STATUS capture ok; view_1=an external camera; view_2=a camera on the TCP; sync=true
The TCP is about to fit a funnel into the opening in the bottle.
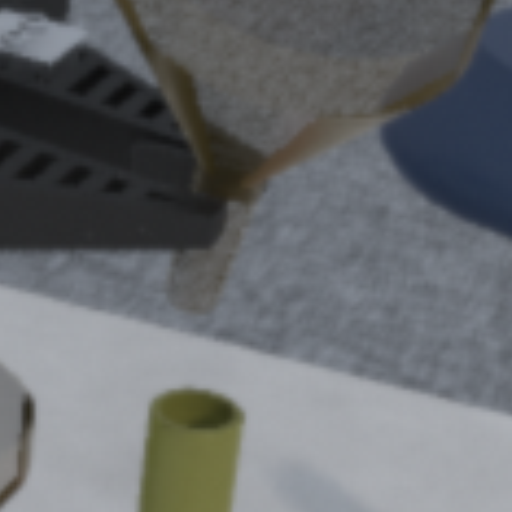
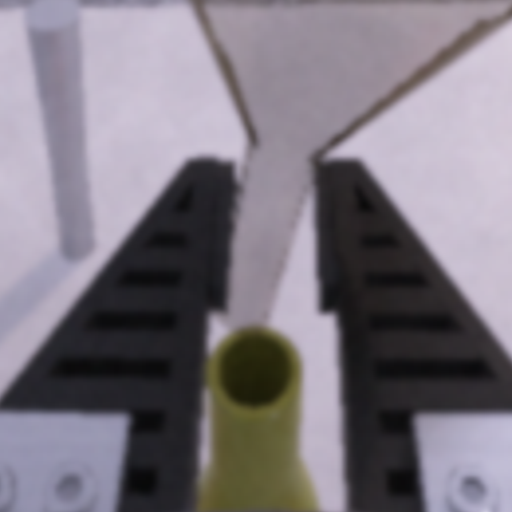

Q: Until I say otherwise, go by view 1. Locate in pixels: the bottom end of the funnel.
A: [191, 294]
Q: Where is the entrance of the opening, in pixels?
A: [197, 410]
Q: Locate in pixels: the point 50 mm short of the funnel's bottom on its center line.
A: [268, 57]
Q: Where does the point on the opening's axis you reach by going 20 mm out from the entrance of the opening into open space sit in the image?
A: [210, 303]
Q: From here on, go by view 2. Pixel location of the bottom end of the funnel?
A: [241, 311]
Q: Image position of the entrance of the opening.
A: [255, 369]
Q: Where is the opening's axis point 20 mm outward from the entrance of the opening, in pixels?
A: [254, 285]
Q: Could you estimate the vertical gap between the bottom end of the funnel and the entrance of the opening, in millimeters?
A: 20 mm
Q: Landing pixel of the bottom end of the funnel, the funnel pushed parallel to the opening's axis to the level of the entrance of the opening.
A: [242, 394]
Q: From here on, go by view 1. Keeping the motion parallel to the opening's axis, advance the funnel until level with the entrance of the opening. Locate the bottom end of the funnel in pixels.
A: [178, 399]
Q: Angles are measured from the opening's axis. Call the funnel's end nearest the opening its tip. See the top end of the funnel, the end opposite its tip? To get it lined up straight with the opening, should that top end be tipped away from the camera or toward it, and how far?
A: Away from the camera, 17 degrees.
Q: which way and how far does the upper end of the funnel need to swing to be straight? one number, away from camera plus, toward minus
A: +17°
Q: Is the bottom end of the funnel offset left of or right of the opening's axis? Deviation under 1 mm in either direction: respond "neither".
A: Left
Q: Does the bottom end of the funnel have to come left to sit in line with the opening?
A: No
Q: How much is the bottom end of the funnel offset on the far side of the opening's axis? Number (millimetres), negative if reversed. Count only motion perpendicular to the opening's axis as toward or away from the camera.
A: 3
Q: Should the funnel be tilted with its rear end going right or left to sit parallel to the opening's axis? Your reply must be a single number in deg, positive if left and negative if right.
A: 8
